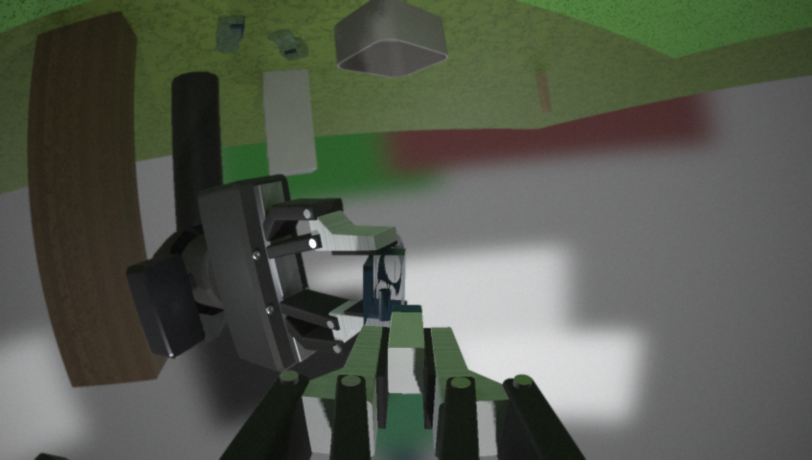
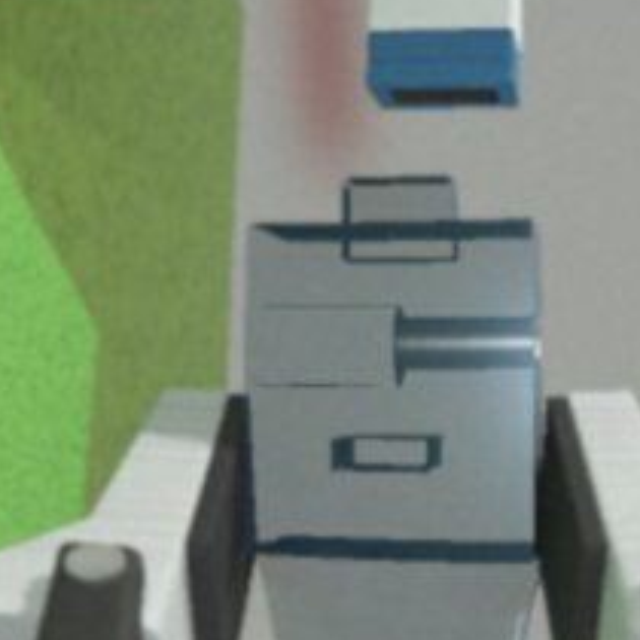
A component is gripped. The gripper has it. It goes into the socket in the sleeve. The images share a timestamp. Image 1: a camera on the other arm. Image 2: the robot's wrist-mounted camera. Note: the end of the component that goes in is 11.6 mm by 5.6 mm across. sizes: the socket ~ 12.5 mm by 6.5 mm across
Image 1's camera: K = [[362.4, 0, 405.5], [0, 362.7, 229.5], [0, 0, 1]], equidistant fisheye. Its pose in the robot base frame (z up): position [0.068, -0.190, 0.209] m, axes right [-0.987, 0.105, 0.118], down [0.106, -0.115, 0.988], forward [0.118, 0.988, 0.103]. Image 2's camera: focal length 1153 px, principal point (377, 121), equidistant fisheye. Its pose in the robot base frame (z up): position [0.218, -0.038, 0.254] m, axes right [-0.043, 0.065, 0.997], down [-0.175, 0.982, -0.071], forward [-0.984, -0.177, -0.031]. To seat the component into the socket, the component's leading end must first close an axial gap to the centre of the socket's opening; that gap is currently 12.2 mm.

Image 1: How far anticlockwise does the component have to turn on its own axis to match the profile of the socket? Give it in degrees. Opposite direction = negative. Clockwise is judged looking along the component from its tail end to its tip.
-1
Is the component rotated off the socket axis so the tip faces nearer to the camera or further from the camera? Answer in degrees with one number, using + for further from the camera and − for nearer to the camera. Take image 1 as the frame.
-1
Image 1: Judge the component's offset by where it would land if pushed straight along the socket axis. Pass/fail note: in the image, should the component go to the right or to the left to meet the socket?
To the right
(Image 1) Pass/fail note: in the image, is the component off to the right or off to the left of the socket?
Off to the left
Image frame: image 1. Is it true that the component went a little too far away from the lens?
No
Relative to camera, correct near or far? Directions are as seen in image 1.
Far
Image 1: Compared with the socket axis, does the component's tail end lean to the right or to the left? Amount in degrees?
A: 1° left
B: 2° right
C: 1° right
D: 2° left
B
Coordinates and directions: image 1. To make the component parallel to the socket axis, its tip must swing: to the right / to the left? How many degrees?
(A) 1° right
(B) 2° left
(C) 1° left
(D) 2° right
D
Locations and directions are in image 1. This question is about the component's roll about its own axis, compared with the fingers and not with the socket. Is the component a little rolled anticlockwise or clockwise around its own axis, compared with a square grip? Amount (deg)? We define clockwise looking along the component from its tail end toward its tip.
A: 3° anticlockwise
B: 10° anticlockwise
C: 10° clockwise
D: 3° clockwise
B
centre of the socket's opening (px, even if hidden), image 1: (406, 325)
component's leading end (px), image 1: (380, 304)
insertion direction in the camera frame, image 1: [-0.01, 0.20, -0.98]
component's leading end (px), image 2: (400, 180)
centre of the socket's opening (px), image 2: (444, 96)
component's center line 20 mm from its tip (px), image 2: (399, 372)
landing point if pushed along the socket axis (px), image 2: (404, 69)
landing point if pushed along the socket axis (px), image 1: (378, 317)
